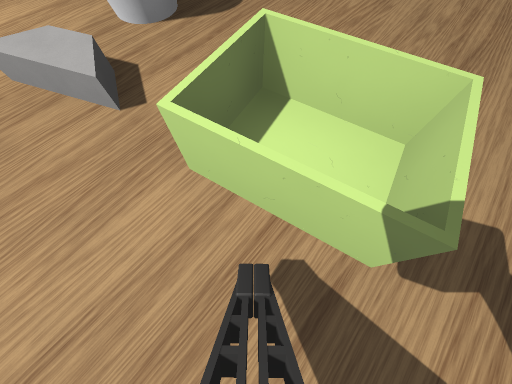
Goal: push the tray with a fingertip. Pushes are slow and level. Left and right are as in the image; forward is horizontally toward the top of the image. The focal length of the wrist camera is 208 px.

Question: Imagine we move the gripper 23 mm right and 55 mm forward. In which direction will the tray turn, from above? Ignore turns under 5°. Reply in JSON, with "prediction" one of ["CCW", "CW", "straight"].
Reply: {"prediction": "straight"}

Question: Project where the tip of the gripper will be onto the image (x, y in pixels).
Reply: (299, 158)

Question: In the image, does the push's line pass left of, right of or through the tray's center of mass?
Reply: Through it

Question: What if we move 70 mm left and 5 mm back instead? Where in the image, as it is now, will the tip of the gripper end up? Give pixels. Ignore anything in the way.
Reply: (67, 289)
